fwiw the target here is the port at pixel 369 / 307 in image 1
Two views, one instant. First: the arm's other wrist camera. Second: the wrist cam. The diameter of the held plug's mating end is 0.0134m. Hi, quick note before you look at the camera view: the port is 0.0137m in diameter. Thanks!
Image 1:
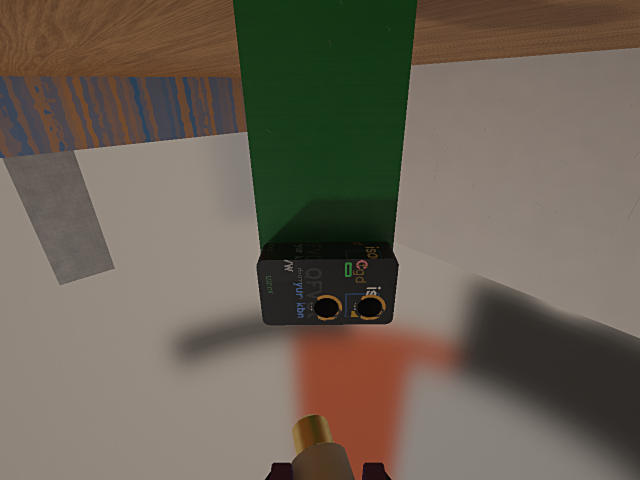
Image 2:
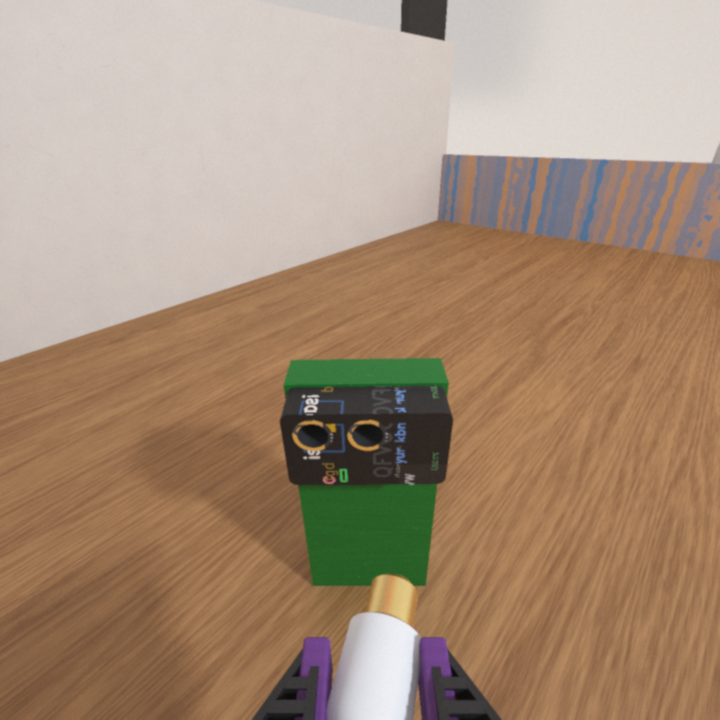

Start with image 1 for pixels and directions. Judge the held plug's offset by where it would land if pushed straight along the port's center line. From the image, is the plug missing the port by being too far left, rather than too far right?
Yes
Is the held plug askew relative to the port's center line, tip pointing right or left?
left
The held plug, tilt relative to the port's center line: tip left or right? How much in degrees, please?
left, 15°
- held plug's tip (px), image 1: (308, 422)
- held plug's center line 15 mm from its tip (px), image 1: (319, 465)
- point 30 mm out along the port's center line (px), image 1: (378, 347)
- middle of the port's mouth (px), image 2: (312, 436)
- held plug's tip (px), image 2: (395, 583)
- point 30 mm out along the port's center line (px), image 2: (303, 491)
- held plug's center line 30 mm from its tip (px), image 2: (370, 709)
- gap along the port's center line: 65.1 mm
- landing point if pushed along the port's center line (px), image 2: (385, 432)
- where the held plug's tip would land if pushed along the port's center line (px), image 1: (312, 310)
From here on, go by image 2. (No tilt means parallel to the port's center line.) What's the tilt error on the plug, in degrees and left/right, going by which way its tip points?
15° right
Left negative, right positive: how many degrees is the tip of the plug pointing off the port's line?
15°
